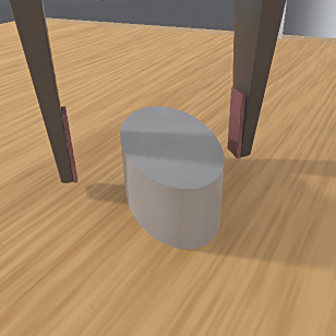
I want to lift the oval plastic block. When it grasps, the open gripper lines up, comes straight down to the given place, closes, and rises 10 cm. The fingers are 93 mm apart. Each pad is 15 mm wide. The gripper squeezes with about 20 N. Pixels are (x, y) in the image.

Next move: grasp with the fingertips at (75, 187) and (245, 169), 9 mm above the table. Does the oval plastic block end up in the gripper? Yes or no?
Yes
